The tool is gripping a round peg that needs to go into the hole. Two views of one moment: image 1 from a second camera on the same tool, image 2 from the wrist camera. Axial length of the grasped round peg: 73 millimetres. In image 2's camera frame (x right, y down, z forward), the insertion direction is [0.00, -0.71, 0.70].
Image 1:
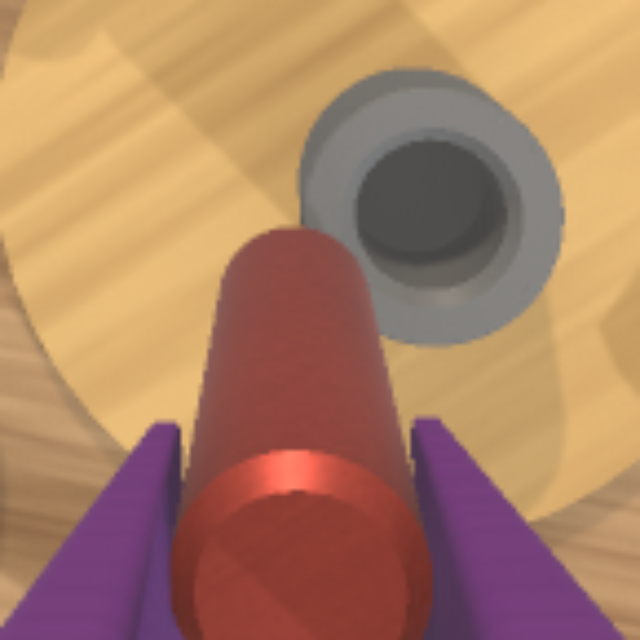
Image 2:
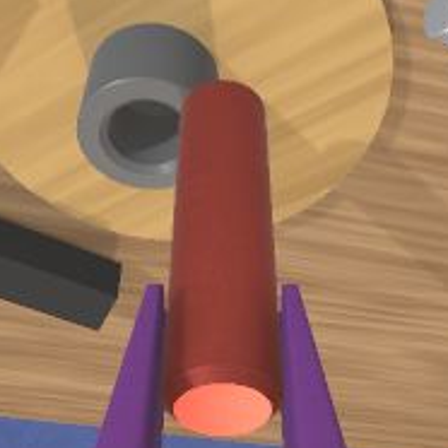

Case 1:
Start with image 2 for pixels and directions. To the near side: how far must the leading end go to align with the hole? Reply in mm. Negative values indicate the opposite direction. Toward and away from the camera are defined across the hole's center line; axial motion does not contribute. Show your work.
Image 2: leading end at (223, 110), hole at (147, 138)
Image 1: leading end at (294, 297), hole at (432, 218)
Let g be the gap along the axis, d the offset away from image 2's camera, and s the offset to the right in image 2
s ≈ 16.1 mm
In image 2 it looks -8.1 mm out along the axis: 0.62 g + 0.78 d - 0.06 s = -8.1
In image 1 it looks 1.1 mm out along the axis: 0.24 g - 0.83 d - 0.5 s = 1.1
Solving: g = 1.7 mm, d = -10.5 mm
Answer: -10.5
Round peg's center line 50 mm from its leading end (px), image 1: (297, 461)
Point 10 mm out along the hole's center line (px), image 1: (442, 237)
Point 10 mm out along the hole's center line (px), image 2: (143, 167)
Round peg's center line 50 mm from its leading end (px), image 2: (222, 289)
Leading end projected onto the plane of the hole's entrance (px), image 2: (223, 105)
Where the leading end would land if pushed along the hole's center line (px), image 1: (293, 293)
